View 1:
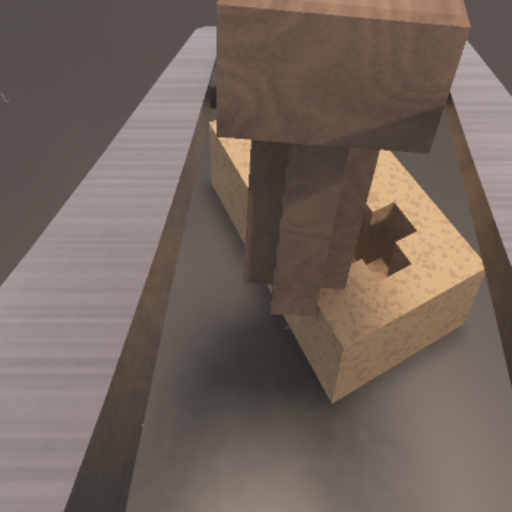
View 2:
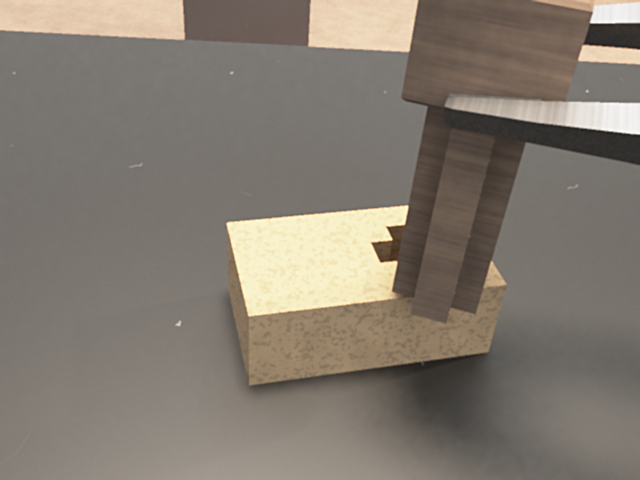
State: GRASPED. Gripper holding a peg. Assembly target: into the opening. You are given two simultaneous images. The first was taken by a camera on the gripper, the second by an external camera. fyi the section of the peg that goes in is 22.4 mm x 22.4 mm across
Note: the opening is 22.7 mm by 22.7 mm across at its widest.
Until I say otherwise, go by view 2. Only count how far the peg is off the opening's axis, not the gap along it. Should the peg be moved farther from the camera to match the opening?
Yes
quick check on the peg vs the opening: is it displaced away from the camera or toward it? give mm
toward the camera, 17.8 mm
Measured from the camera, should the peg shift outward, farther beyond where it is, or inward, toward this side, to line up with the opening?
Outward
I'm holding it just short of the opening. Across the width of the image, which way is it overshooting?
To the right.
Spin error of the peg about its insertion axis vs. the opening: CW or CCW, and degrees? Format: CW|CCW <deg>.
CW 31
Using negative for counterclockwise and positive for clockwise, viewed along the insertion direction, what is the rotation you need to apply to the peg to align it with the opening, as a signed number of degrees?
-31°
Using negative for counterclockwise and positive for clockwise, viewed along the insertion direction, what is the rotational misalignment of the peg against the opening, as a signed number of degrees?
+31°
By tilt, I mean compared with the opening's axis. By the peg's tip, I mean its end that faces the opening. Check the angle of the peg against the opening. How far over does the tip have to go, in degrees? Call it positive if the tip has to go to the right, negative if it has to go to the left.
+2°
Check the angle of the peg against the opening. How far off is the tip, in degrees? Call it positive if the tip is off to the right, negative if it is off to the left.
-2°
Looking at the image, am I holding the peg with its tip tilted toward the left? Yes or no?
Yes
